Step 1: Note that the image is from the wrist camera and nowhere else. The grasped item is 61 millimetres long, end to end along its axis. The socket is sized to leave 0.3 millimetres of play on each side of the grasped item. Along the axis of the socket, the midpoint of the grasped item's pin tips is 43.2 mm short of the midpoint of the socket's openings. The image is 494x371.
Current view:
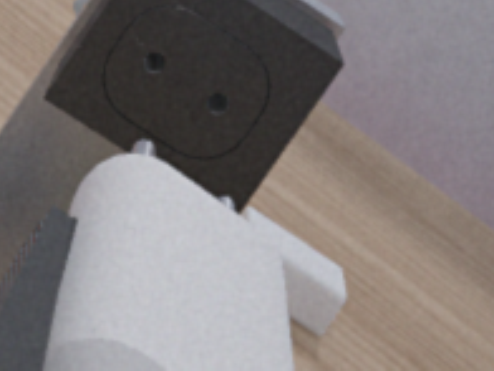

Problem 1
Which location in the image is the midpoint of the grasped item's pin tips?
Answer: [183, 177]
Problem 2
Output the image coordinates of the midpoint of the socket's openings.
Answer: [186, 82]
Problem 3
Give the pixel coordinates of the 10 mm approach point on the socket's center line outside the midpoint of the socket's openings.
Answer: [184, 102]
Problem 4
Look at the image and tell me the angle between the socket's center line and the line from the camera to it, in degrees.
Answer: 25.8°
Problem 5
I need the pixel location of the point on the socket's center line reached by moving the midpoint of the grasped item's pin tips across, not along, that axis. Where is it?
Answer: [177, 186]
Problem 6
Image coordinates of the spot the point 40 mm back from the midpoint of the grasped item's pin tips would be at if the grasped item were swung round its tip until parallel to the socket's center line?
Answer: [171, 341]
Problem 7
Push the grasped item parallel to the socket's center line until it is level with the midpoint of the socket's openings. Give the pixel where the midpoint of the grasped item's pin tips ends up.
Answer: [191, 75]
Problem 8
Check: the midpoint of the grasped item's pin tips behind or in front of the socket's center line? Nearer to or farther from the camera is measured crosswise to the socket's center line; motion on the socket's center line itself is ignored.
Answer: In front
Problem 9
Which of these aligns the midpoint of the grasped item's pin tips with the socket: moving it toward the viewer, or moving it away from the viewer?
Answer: Away
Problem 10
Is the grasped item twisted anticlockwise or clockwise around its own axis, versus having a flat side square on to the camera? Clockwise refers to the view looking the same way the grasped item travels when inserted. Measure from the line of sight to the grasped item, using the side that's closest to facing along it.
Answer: Clockwise
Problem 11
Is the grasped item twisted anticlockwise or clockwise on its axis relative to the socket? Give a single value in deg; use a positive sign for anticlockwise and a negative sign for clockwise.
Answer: -2.2
